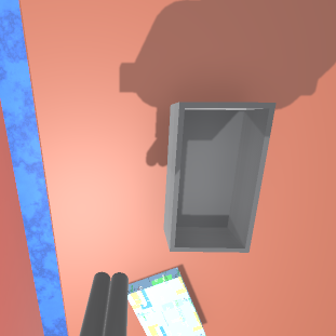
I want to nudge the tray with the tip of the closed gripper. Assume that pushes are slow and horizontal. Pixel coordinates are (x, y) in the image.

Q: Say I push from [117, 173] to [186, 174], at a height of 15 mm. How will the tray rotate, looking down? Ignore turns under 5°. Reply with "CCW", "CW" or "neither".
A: neither

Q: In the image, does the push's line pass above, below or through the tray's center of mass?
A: Through it

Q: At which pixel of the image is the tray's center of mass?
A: [207, 176]

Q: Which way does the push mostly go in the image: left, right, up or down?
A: right
